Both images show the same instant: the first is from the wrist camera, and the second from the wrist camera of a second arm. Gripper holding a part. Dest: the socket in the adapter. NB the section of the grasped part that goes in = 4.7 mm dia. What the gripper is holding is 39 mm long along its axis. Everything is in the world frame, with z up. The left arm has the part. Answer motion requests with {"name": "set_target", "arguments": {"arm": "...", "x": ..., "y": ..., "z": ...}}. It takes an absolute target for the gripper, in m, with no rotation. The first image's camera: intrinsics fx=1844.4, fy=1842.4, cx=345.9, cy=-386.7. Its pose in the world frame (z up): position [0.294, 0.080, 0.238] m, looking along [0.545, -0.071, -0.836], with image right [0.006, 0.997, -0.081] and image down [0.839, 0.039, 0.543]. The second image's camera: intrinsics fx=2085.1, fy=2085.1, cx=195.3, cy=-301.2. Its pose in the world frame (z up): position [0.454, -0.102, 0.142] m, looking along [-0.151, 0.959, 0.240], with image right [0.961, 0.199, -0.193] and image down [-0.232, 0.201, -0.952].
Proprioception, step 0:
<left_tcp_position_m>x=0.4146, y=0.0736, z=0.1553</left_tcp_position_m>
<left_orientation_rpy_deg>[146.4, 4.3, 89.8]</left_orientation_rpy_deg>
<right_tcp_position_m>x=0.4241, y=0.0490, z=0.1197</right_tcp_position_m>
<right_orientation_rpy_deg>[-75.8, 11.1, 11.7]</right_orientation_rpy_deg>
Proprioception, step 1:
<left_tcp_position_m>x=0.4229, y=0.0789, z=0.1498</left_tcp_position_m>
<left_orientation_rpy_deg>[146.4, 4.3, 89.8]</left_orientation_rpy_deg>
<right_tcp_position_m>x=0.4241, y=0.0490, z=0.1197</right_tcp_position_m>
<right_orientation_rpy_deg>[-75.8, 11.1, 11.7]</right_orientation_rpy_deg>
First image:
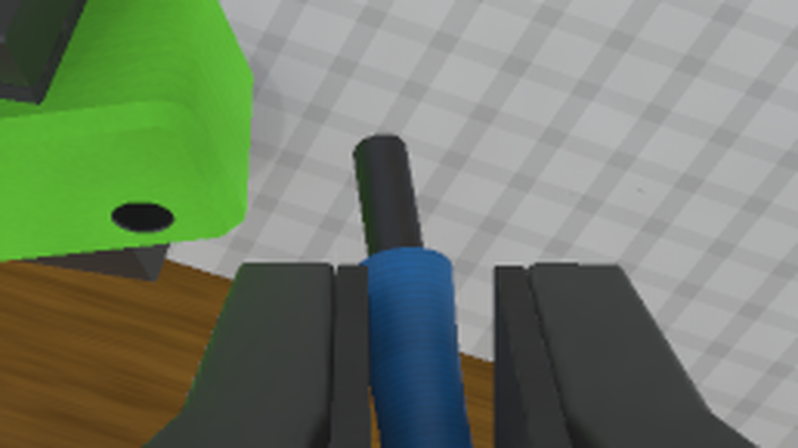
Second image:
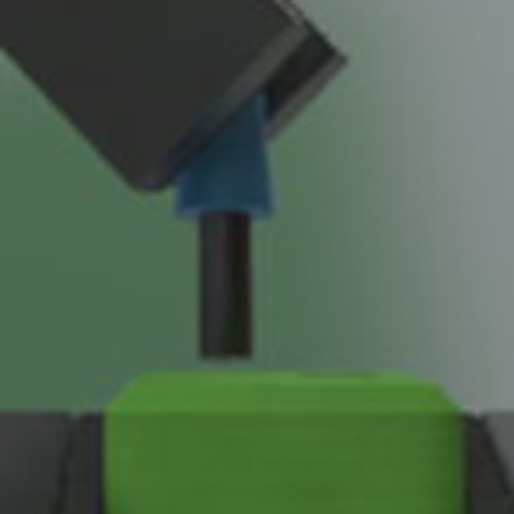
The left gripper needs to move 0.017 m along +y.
{"name": "set_target", "arguments": {"arm": "left", "x": 0.4229, "y": 0.0959, "z": 0.1498}}
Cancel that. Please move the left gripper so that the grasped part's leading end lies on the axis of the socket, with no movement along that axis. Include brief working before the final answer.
Now at x=0.4229, y=0.0789, z=0.1498
Move by x=0.0125, y=-0.0214, z=-0.0007
x: 0.4229 + 0.0125 = 0.4354
y: 0.0789 - 0.0214 = 0.0575
z: 0.1498 - 0.0007 = 0.1491
=> {"name": "set_target", "arguments": {"arm": "left", "x": 0.4354, "y": 0.0575, "z": 0.1491}}
